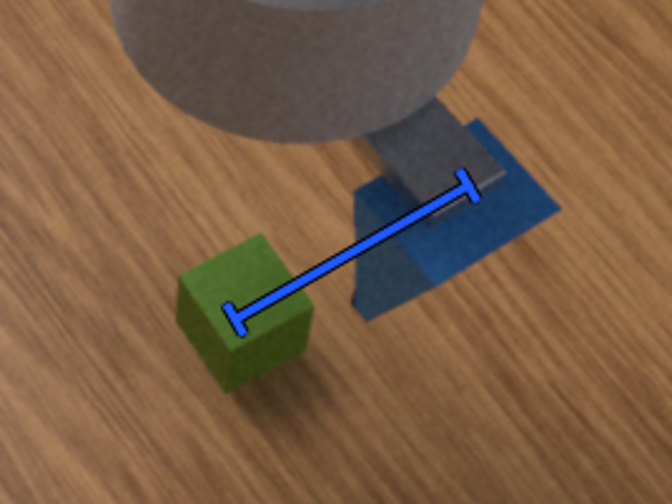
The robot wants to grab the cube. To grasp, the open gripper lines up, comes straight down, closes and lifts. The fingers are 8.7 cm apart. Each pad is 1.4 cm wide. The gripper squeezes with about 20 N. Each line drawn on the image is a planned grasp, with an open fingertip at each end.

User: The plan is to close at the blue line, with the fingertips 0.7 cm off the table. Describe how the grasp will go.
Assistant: A finger hits the cube on the way in.
